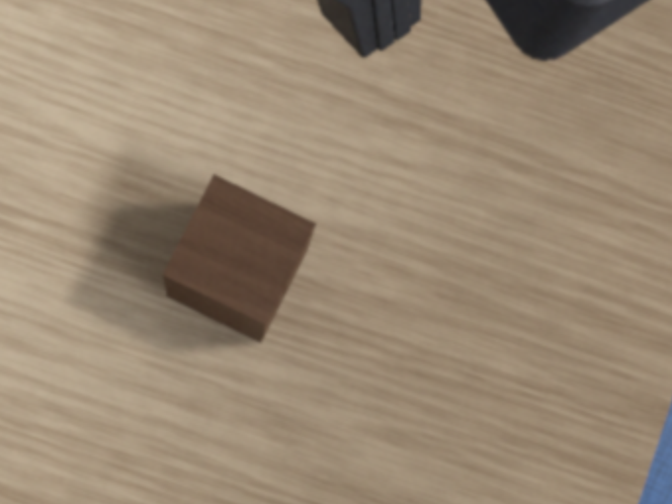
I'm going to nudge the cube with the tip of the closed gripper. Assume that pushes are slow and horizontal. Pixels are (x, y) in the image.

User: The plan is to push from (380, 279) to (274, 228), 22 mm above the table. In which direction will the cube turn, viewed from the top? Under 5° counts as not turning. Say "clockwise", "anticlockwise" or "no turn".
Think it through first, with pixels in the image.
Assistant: In the image, it goes mostly left.
The center of mass is at (238, 261).
The push's line passes above the center of mass.
Pushing left, above the center of mass, turns it counterclockwise.
Answer: anticlockwise
